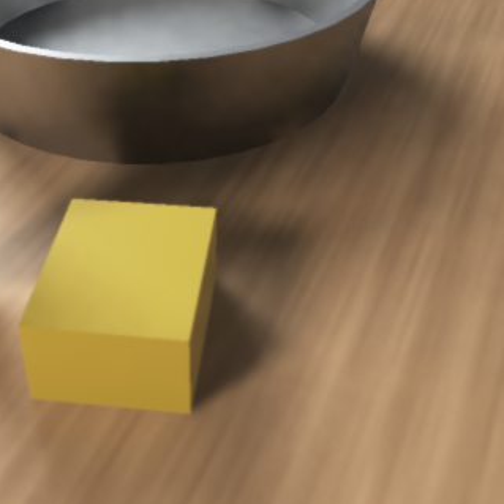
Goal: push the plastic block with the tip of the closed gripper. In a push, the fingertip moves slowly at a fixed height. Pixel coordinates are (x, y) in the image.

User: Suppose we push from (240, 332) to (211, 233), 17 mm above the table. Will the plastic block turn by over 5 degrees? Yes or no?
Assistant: Yes

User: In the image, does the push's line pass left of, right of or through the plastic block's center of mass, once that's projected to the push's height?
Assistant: Right of it

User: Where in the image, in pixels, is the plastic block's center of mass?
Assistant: (127, 299)
